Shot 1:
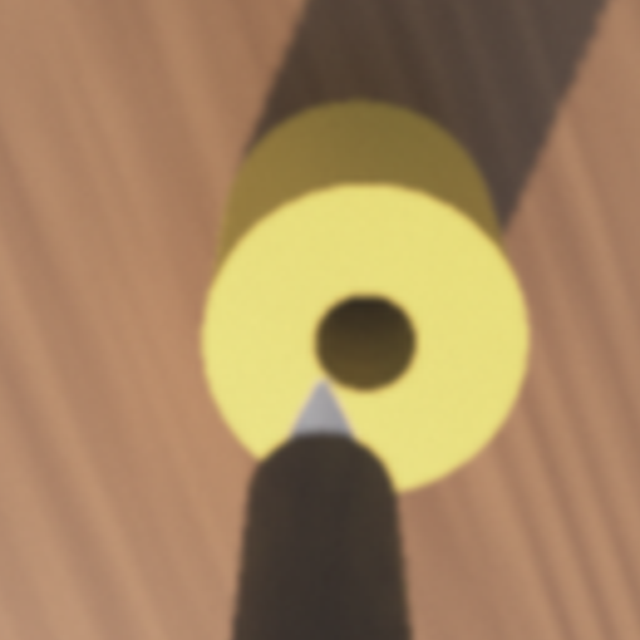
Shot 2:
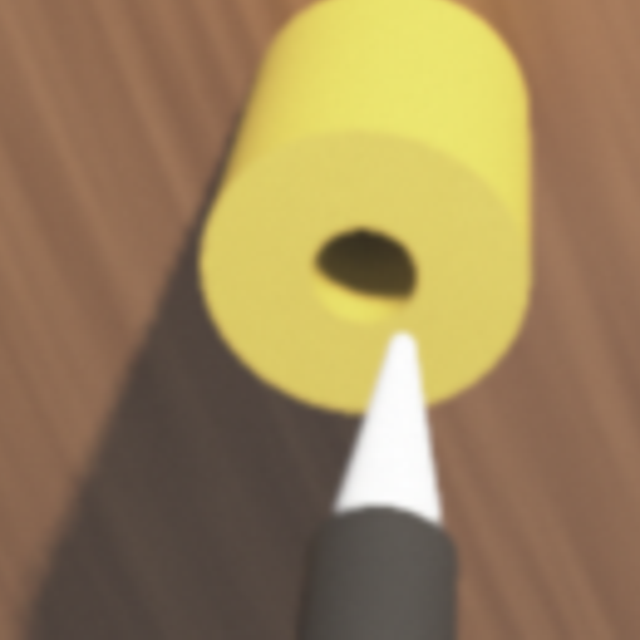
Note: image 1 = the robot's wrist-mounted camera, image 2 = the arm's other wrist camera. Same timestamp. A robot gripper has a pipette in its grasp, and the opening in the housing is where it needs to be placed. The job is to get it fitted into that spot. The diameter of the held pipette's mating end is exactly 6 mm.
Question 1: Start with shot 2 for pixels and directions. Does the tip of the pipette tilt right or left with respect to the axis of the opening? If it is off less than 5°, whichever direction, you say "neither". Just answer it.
neither
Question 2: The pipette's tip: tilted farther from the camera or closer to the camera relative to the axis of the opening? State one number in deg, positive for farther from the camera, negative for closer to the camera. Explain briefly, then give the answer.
If it were straight, the pipette would be seen about 28° from end-on
It's seen about 32° from end-on
Its tail end leans 32 - 28 = 4° farther from the camera, so its tip points closer to the camera
Answer: -4
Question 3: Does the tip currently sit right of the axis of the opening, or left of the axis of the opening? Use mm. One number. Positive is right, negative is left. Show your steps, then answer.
Tip at (402, 344), opening at (364, 274)
Gap along the axis ≈ 9.3 mm
Pushed straight in, it lands at (409, 276)
Its miss has a component of 44.5 px right
Scale that way ≈ 16.12 px/mm
Offset = 44.5 / 16.12 = 2.8 mm
Answer: 2.8
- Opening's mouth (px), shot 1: (365, 343)
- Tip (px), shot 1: (321, 389)
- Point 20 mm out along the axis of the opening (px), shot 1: (373, 452)
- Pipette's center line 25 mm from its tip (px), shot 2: (379, 598)
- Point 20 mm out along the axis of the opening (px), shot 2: (341, 431)
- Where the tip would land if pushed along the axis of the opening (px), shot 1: (321, 342)
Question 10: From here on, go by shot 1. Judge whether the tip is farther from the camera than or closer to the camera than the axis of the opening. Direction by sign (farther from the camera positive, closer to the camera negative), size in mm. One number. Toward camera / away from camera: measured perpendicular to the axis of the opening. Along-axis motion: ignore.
-0.2
